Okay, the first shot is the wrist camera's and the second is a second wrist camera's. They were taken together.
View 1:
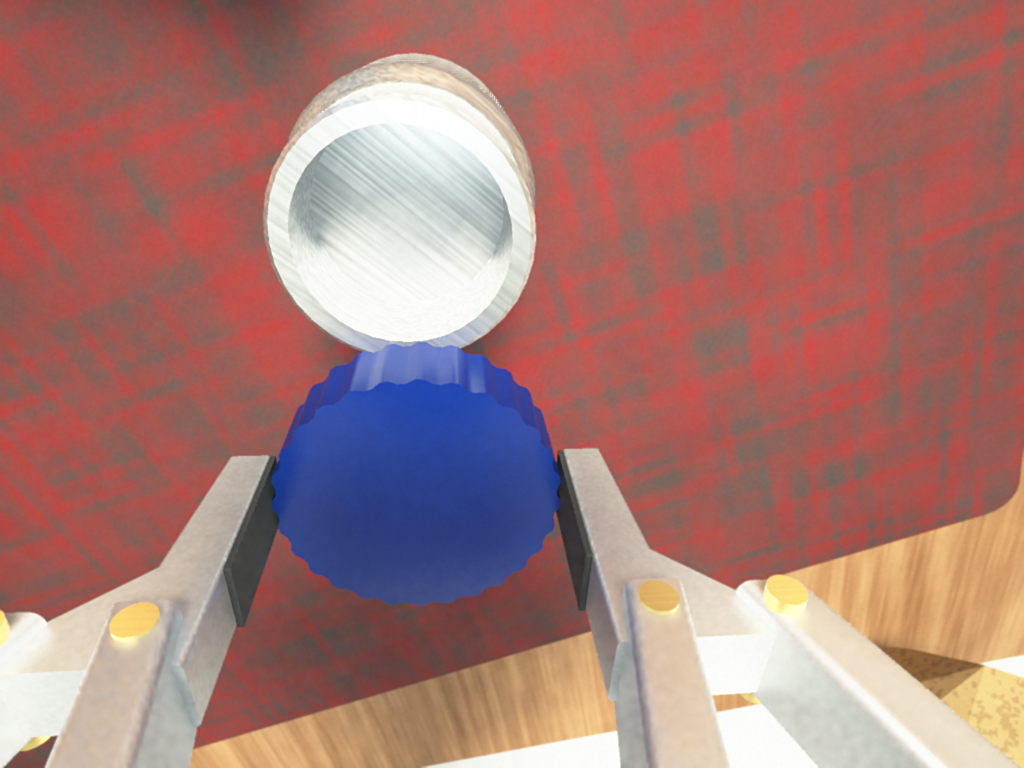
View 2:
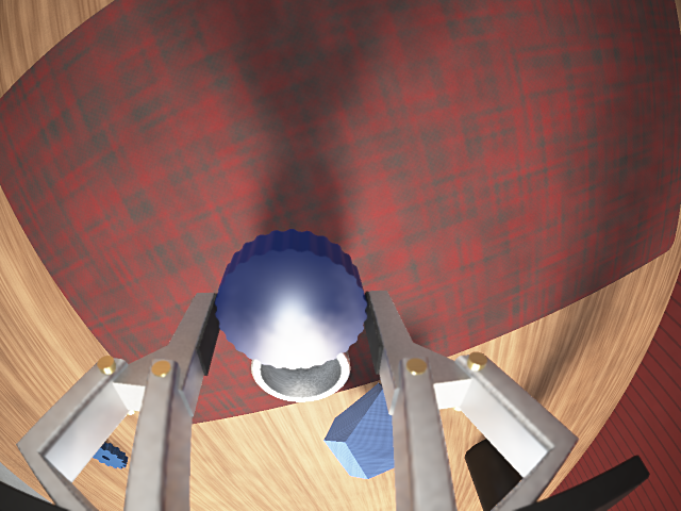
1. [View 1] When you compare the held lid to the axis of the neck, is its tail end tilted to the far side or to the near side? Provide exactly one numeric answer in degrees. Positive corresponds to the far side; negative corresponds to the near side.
-0.6
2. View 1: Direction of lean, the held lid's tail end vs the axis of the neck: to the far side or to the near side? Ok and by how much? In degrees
0.6 deg to the near side
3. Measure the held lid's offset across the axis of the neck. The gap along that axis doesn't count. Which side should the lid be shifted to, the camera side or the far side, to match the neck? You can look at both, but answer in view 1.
The camera side, 36.9 mm.
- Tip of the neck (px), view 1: (402, 241)
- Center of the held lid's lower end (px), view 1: (422, 458)
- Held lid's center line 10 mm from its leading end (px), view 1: (420, 496)
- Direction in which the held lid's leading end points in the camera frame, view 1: [-0.09, -0.48, 0.87]
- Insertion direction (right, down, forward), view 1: [-0.09, -0.49, 0.87]
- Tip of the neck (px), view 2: (300, 373)
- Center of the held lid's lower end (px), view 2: (291, 293)
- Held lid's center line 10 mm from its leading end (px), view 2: (291, 312)
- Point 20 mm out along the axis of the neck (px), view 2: (301, 415)
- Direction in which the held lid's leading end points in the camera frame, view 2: [-0.09, -0.48, 0.87]
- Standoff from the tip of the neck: 0.4 mm
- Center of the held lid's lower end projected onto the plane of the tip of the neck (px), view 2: (291, 292)
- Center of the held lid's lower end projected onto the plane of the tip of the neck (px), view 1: (422, 457)
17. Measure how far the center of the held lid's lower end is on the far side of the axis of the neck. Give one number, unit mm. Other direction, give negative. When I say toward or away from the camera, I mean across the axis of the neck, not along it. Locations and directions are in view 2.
-37.3
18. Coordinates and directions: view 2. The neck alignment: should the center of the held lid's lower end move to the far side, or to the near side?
Far side
